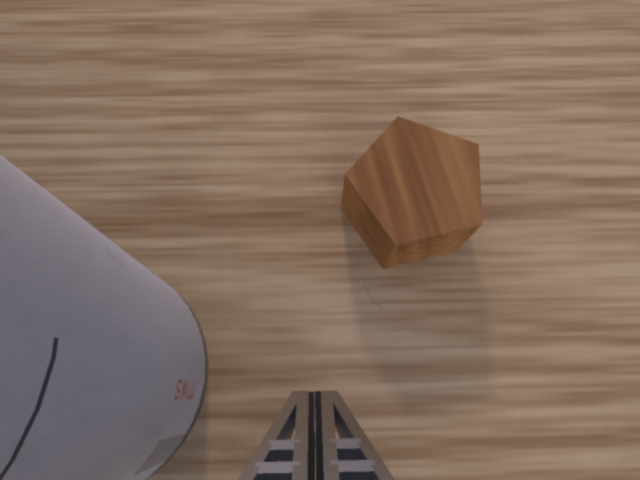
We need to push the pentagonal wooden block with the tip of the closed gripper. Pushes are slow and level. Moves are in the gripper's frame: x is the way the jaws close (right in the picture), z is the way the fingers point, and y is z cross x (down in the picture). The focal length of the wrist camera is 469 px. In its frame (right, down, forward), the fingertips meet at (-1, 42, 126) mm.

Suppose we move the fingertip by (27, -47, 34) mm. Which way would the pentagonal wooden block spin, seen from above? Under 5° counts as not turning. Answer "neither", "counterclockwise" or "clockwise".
neither
